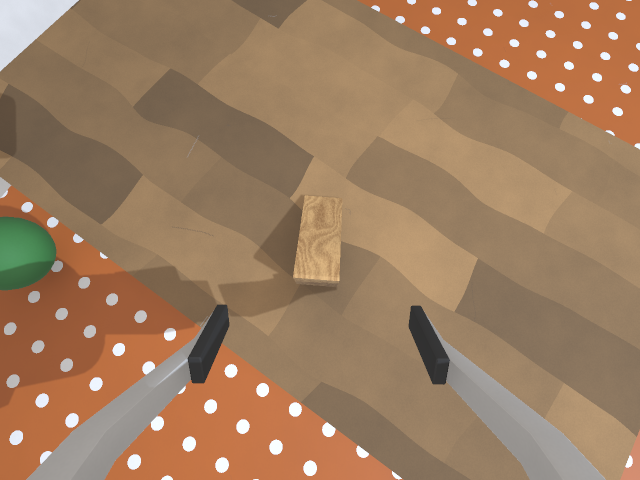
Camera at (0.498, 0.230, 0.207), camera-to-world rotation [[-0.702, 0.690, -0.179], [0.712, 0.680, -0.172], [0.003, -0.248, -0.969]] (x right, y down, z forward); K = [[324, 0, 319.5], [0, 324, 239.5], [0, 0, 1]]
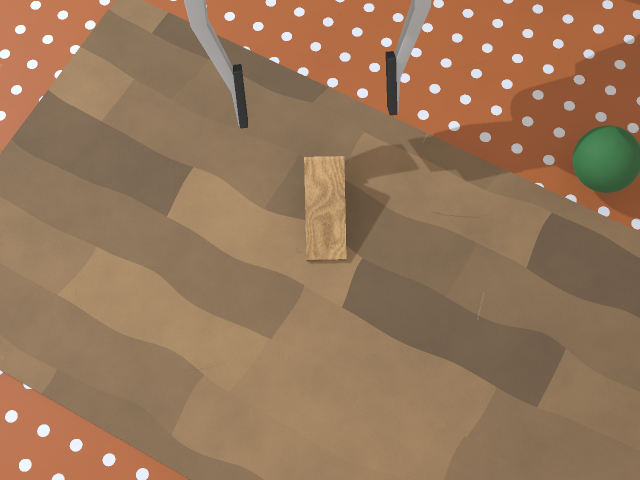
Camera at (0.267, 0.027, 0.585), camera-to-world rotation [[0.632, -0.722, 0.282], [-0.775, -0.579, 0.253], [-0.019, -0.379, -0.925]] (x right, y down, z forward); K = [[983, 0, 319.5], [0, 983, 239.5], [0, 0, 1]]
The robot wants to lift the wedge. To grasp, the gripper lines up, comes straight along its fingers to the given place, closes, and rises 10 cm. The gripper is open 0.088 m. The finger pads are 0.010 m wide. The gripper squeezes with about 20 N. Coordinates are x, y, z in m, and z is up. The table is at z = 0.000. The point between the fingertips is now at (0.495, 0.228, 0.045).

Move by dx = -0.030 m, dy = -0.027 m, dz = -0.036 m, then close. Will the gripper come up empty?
No
